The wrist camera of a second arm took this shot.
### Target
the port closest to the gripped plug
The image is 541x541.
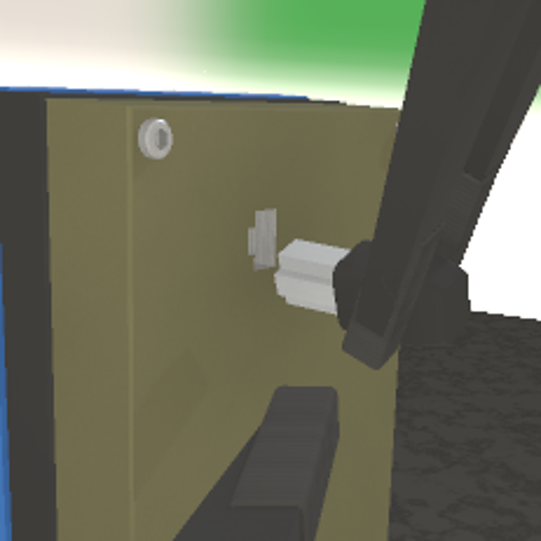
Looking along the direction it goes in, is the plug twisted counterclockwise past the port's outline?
Yes.
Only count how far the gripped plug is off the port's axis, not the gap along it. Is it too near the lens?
No
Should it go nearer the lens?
Yes
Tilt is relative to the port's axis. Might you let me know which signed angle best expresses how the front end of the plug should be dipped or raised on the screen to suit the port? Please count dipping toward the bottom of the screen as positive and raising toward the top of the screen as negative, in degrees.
+2°
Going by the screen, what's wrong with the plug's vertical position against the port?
It's low
